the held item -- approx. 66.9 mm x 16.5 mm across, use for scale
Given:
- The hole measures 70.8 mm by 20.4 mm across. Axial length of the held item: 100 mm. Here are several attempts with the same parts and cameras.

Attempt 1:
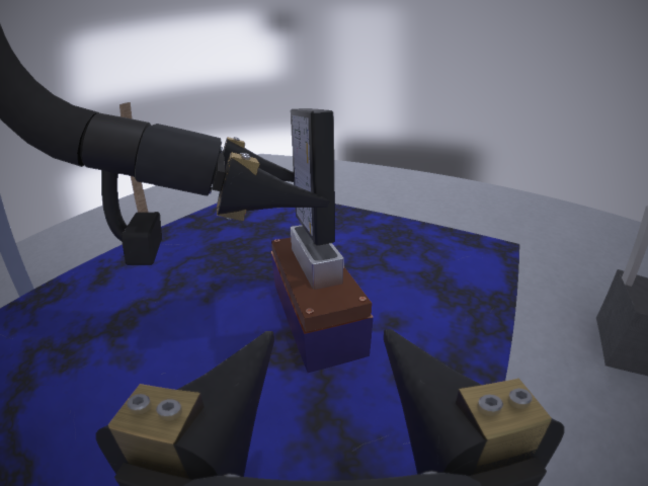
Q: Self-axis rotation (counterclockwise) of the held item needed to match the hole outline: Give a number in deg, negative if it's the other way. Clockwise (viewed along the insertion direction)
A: 0.0
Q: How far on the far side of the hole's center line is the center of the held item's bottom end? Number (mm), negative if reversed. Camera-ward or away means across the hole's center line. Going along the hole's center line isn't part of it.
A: 0.0
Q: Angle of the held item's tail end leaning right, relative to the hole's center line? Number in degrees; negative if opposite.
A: 0.0
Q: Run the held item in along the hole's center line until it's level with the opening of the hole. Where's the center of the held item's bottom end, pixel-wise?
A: (314, 240)

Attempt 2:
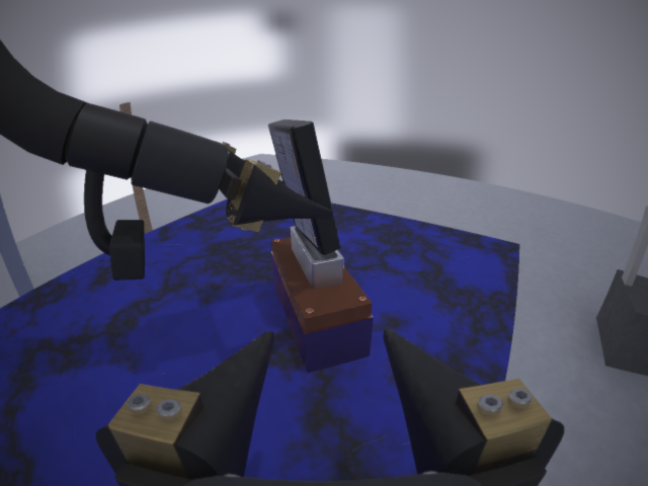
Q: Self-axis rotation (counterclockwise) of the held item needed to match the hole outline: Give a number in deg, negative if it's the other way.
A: -5.5
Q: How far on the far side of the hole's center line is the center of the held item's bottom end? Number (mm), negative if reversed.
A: -2.5
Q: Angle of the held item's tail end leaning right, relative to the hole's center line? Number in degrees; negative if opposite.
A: -10.6
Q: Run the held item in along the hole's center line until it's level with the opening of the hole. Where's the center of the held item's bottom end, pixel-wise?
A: (316, 241)
